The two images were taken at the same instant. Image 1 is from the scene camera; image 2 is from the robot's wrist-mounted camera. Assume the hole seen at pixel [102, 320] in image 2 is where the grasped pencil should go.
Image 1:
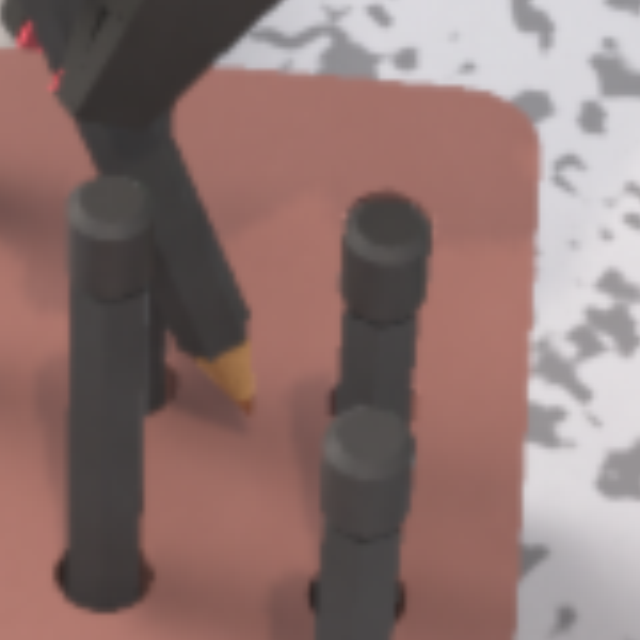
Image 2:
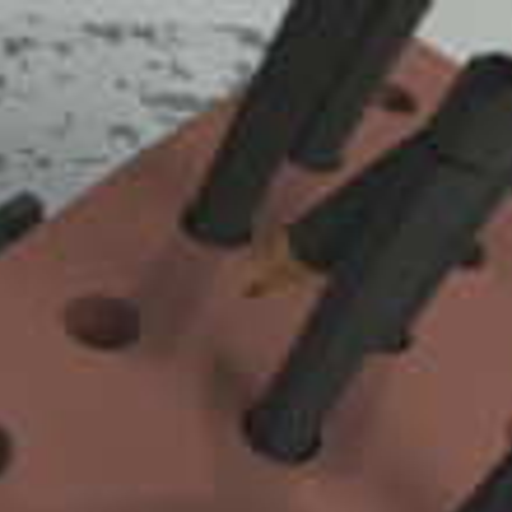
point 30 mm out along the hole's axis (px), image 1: (392, 179)
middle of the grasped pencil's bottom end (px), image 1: (250, 411)
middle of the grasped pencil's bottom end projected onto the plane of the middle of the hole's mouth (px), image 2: (227, 335)
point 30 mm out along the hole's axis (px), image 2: (193, 98)
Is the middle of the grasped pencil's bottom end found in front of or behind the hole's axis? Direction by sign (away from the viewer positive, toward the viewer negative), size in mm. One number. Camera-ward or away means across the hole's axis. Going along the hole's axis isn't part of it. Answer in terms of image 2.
4.0
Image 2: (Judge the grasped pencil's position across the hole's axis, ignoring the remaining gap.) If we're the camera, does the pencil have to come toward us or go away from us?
toward us
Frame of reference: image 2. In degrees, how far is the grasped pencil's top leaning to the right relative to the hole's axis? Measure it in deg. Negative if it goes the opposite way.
18
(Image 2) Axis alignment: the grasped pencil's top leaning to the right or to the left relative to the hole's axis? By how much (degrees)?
18° right
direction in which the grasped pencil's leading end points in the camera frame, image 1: [0.28, 0.70, 0.65]
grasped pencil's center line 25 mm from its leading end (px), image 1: (167, 226)
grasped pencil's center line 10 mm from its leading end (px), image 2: (307, 250)
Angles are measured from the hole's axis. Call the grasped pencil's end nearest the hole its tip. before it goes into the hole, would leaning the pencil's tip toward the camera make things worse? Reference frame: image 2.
no
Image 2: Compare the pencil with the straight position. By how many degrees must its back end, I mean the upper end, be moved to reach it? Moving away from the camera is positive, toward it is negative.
+6°
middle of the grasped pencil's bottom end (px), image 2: (247, 296)
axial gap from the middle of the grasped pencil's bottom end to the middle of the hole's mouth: 6.3 mm
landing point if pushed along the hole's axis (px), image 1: (247, 456)
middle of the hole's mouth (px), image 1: (374, 402)
